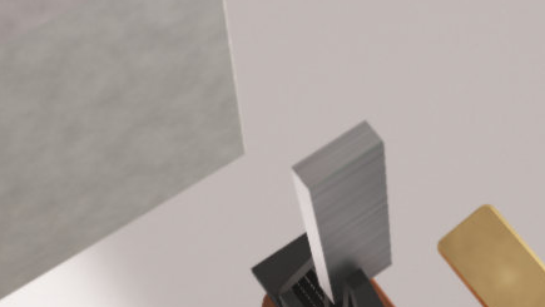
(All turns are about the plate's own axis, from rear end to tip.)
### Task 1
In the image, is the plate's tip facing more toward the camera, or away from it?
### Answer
toward
